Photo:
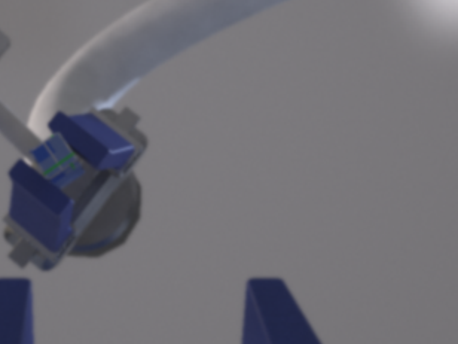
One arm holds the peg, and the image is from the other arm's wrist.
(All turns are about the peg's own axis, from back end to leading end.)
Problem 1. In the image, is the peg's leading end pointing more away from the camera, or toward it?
Toward

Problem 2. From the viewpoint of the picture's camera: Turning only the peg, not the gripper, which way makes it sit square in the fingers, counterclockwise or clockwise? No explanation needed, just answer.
Counterclockwise
